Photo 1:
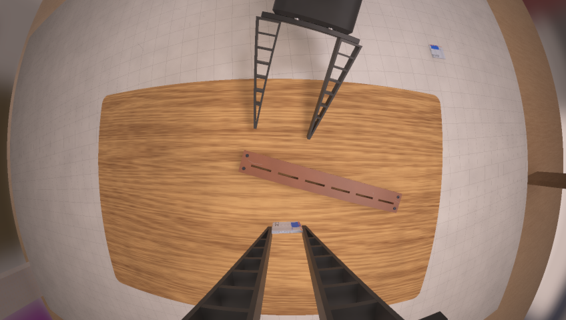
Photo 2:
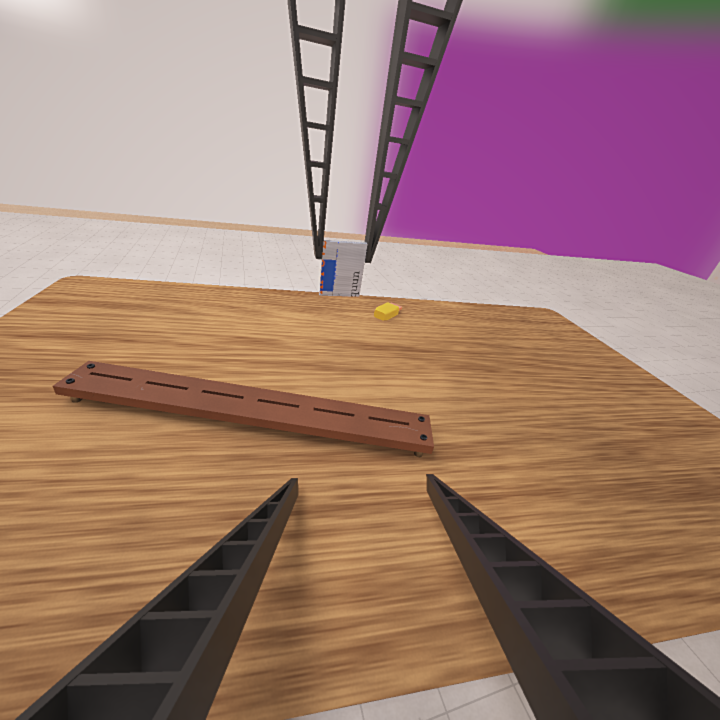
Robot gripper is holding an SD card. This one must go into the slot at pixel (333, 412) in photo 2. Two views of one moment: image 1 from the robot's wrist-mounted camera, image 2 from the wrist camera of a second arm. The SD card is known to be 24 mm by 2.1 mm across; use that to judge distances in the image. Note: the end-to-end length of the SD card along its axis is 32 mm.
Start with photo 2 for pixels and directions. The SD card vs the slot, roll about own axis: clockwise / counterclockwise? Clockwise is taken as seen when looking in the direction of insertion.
Counterclockwise

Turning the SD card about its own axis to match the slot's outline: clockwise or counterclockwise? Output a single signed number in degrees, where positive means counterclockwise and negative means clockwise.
-17.3

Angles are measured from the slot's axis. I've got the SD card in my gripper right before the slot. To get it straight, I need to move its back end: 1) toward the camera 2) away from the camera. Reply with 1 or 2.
2

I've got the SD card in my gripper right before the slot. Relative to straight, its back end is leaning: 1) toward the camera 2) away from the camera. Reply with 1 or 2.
1

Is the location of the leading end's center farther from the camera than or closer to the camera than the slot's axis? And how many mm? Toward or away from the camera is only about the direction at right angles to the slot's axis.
37.9 mm farther

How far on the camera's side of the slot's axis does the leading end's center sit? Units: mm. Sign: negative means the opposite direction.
-37.9
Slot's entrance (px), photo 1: (288, 175)
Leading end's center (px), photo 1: (286, 222)
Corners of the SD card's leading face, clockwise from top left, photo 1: (272, 222), (299, 221), (299, 223), (273, 224)
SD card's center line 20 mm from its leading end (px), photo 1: (286, 228)
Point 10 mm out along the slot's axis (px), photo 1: (288, 176)
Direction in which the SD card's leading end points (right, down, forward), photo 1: [-0.03, 0.08, 1.00]
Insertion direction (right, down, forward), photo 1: [0.00, -0.01, 1.00]
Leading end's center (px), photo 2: (339, 295)
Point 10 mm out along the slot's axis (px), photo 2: (335, 398)
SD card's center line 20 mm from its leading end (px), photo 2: (343, 263)
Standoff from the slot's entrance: 56.9 mm
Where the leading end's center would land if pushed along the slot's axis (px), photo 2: (329, 374)
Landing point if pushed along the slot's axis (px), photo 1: (285, 207)

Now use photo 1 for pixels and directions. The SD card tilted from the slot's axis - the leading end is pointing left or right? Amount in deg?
1.4° left
